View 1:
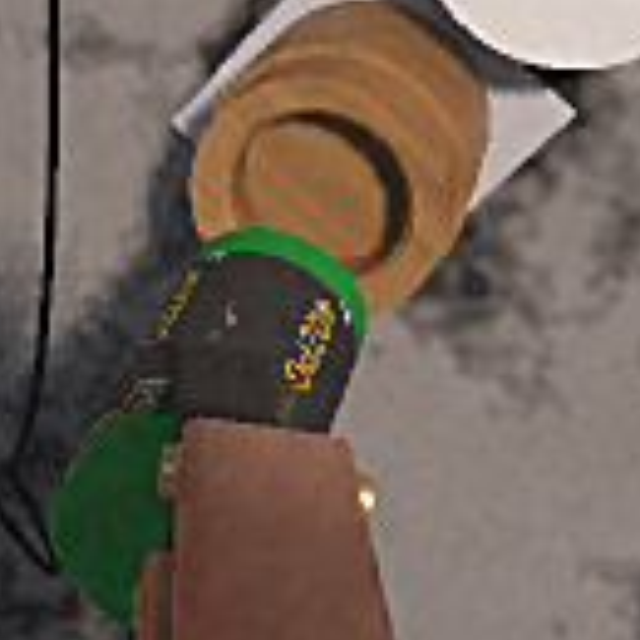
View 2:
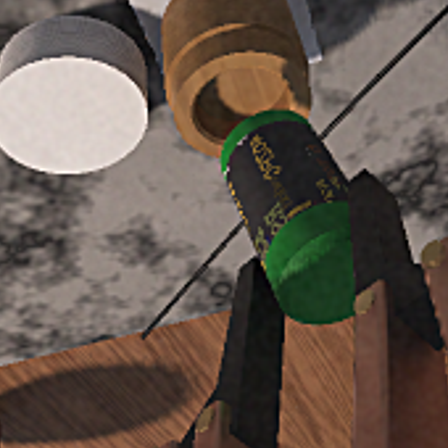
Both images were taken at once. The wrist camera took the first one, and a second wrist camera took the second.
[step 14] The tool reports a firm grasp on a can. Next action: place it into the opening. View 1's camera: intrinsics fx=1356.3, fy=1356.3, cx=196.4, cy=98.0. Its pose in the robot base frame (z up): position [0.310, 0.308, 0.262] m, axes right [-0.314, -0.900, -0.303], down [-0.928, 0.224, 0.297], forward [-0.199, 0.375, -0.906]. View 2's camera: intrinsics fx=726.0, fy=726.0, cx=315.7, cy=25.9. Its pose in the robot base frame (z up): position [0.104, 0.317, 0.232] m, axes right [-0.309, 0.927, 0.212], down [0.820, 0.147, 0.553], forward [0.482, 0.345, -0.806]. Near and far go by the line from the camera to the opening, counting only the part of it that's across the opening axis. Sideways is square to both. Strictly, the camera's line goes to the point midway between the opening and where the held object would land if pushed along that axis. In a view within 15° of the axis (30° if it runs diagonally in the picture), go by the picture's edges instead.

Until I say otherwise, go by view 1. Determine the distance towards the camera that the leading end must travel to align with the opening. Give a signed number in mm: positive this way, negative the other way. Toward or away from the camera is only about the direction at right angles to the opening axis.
5.3
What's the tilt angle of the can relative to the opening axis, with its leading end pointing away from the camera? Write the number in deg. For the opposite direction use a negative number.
-11
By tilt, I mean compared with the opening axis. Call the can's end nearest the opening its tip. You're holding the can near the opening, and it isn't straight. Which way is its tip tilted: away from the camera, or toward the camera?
toward
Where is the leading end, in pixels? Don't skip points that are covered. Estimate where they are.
(279, 298)
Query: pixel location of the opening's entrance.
(315, 203)
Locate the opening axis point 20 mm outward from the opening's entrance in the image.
(285, 250)
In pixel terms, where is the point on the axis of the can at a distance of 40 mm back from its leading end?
(188, 484)
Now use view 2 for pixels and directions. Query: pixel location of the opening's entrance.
(244, 108)
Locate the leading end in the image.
(266, 148)
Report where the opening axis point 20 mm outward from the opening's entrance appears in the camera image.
(253, 152)
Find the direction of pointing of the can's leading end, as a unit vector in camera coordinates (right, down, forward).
[-0.36, -0.42, 0.83]
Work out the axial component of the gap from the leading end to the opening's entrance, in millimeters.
24.1 mm
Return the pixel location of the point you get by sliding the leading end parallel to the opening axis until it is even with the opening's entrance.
(254, 95)
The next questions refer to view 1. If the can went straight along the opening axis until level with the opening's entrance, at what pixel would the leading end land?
(314, 236)
